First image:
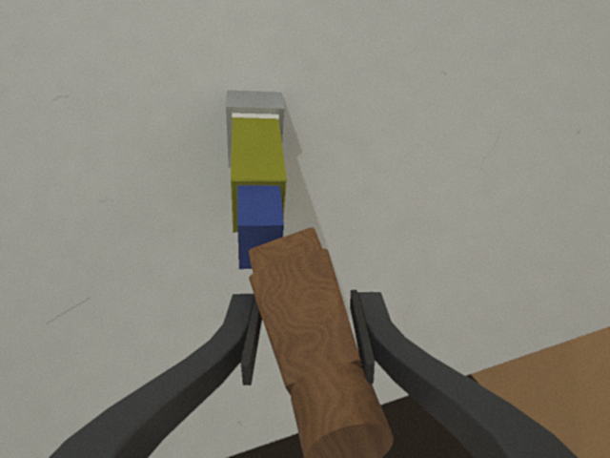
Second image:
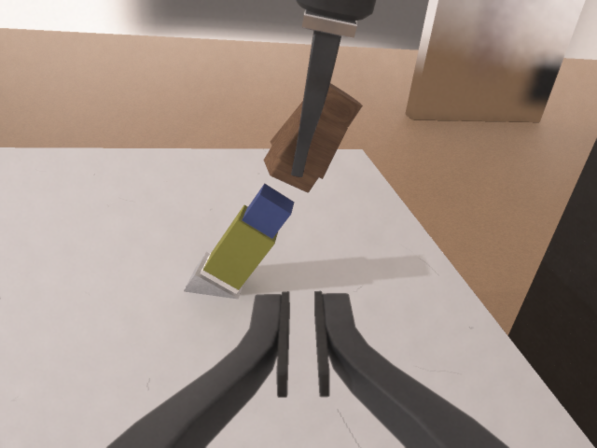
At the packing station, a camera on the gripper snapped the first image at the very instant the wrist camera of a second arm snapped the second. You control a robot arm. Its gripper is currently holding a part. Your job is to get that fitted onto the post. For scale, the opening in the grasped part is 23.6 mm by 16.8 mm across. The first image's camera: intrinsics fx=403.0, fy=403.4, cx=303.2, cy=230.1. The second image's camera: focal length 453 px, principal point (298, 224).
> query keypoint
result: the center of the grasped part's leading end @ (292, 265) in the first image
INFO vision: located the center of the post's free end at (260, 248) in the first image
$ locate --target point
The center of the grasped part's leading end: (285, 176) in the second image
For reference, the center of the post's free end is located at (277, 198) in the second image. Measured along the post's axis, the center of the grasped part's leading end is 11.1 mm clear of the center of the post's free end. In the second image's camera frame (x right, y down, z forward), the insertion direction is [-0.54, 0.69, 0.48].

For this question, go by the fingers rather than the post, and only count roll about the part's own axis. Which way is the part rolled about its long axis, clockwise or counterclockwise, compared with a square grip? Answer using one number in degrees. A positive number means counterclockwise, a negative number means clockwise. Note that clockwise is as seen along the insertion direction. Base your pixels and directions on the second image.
13
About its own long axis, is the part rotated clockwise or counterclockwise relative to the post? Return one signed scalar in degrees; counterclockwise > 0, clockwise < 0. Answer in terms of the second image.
19
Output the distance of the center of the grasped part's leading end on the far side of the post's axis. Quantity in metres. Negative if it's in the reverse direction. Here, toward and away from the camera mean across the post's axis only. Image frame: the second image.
0.010
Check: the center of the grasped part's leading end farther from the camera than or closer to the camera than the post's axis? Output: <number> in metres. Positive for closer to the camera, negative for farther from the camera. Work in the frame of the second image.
-0.010
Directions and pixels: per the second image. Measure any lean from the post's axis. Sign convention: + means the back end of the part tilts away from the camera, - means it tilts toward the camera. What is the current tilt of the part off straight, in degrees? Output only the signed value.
+7
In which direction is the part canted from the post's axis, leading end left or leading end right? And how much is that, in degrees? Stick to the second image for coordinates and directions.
3° right
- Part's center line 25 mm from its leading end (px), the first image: (310, 323)
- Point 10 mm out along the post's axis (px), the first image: (261, 268)
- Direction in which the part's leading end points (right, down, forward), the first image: [-0.25, -0.66, 0.71]
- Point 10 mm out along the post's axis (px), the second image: (286, 186)
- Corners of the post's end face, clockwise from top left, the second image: (264, 183), (294, 201), (291, 214), (259, 194)
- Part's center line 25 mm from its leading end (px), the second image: (306, 144)
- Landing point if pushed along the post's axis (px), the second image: (276, 188)
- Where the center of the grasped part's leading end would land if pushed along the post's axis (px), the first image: (289, 243)
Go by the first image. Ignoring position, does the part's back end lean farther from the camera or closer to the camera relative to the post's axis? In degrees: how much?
1° closer
